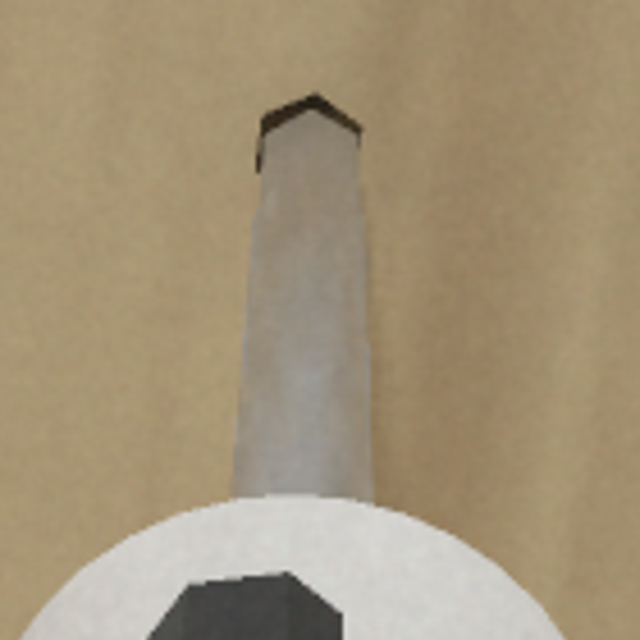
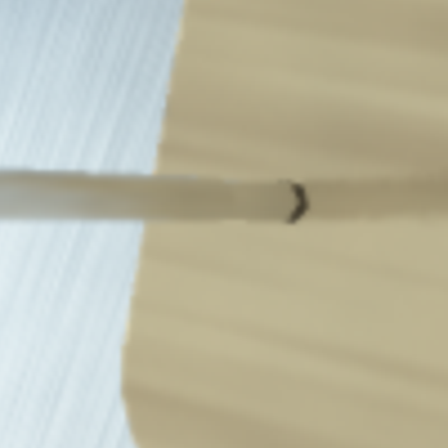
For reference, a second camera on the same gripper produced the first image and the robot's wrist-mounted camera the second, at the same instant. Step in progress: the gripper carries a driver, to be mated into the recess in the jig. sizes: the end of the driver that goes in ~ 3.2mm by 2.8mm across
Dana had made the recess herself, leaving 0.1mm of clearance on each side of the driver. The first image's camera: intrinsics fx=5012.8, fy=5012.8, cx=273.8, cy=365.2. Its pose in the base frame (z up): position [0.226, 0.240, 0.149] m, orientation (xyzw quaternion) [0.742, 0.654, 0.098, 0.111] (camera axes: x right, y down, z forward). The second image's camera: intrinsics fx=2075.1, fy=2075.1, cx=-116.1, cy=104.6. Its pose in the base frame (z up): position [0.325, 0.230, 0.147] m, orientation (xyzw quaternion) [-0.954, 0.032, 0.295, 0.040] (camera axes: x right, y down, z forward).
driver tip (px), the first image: (310,160)
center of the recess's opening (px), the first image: (308,149)
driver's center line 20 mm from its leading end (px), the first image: (306,320)
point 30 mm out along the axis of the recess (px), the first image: (317,465)
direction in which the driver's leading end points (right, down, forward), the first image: [0.01, -0.24, 0.97]
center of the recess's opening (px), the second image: (287,202)
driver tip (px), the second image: (280,201)
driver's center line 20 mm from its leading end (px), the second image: (139,197)
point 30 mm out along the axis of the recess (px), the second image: (88,192)
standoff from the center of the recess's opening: 1.3 mm
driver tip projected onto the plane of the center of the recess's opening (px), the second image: (287,201)
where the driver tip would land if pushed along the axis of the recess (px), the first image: (310,149)
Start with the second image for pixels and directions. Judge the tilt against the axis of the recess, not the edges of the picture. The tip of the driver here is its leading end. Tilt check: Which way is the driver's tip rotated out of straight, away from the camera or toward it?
The tip is rotated 2.9° toward the camera.
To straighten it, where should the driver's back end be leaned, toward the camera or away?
It should be leaned toward the camera.
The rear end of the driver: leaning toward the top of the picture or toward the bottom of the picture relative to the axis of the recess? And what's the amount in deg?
down, 0.7 degrees
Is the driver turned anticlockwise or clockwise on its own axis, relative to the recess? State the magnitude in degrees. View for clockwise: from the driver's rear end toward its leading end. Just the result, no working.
anticlockwise, 7.2 degrees
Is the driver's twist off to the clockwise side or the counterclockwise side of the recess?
counterclockwise
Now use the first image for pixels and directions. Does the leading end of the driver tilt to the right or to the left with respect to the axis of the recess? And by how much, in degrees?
right, 0.8 degrees
